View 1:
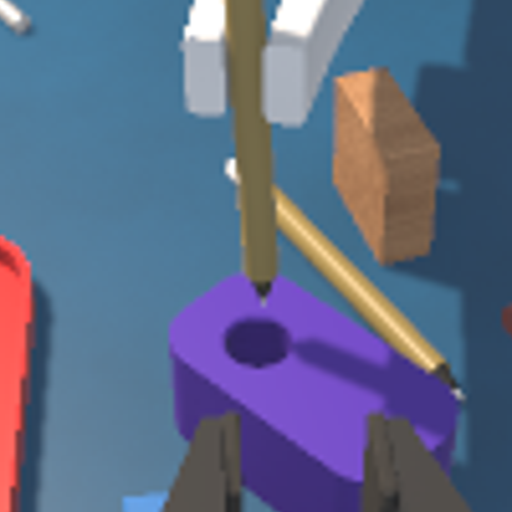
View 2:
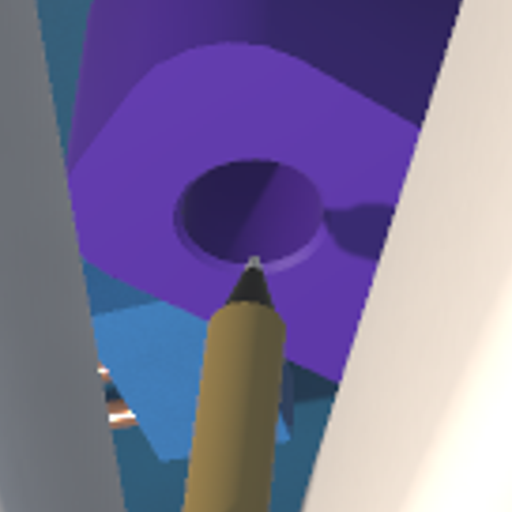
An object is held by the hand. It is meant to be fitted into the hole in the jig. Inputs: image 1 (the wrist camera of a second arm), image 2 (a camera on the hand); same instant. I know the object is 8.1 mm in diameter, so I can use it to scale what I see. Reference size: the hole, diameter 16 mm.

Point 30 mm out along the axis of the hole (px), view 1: [257, 248]
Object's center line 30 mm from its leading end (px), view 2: [229, 480]
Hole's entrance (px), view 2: [251, 220]
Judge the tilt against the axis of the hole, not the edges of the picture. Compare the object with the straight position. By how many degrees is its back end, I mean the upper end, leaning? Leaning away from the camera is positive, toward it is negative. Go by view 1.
+2°
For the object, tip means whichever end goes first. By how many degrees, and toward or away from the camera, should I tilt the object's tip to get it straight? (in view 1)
2 degrees, away from the camera.
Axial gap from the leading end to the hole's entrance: 9.1 mm
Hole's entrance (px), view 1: [258, 340]
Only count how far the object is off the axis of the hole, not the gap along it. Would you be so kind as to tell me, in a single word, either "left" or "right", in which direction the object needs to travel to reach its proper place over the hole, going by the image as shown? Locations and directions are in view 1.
left
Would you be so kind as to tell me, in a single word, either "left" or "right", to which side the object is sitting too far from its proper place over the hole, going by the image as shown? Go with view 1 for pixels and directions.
right
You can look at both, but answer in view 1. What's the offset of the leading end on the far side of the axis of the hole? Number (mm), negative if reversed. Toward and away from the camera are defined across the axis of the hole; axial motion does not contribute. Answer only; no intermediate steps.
3.2
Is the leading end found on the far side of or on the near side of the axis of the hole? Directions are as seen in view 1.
Far side
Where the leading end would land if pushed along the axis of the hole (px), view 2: [258, 197]
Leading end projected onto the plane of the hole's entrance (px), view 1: [263, 330]
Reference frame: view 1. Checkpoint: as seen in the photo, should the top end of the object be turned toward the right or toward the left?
right
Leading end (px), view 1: [263, 303]
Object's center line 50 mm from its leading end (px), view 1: [252, 132]
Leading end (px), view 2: [254, 258]
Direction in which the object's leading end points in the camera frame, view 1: [0.07, 0.75, 0.65]
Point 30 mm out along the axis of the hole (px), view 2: [239, 432]
